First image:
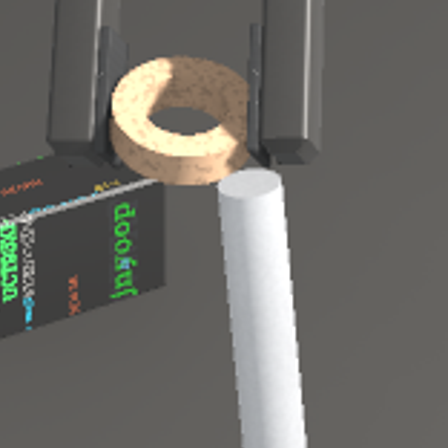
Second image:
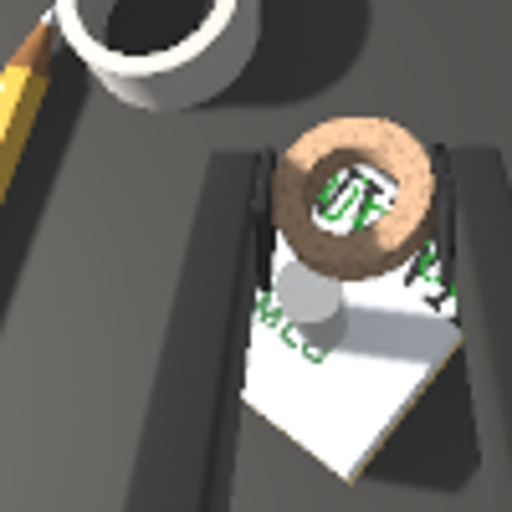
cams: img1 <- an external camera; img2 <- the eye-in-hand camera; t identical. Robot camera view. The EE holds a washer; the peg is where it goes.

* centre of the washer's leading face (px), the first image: [183, 135]
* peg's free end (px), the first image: [249, 183]
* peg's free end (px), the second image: [309, 288]
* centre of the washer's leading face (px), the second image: [359, 208]
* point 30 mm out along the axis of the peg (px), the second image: [295, 251]
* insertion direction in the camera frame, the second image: [0.00, 0.18, 0.98]
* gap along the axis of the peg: 9.9 mm
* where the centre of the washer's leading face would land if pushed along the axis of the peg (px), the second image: [359, 223]
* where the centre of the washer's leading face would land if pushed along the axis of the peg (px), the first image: [190, 211]

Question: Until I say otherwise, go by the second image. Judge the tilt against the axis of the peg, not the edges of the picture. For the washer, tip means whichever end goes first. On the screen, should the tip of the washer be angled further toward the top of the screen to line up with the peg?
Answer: Yes

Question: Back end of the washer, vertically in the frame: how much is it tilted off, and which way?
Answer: 16°, up

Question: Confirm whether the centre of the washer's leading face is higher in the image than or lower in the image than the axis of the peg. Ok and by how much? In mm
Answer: higher, 7.6 mm

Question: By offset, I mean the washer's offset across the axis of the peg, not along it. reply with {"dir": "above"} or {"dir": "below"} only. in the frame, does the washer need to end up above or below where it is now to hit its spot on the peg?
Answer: {"dir": "below"}

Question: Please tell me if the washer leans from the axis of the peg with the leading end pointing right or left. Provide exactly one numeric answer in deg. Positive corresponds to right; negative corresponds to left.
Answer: 12

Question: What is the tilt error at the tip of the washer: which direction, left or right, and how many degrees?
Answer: Right, 12°

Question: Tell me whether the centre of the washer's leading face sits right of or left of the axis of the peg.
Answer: right

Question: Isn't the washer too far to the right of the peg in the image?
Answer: Yes
